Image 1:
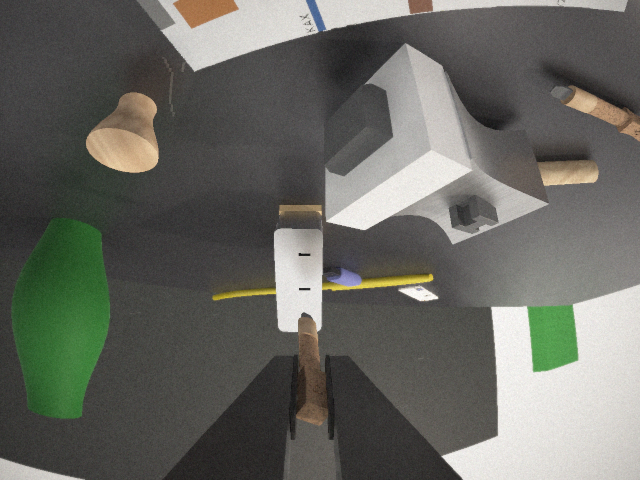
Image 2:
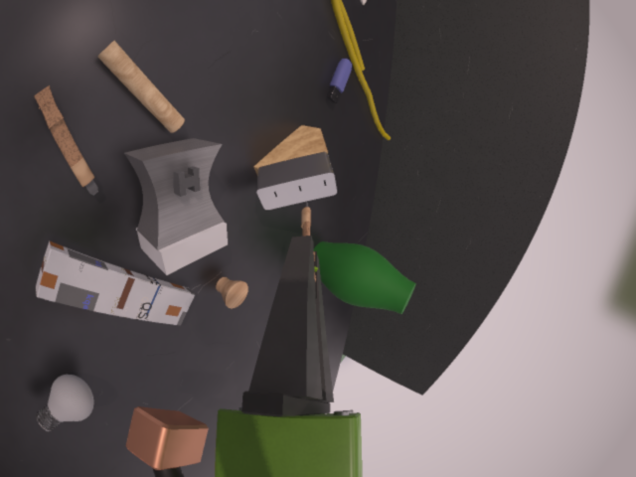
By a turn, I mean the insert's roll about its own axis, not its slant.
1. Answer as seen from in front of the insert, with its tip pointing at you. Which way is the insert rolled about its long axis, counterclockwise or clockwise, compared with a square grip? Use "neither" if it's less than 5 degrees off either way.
Counterclockwise
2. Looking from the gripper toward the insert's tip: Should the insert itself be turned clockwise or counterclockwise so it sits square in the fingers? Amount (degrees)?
Counterclockwise, 29 degrees
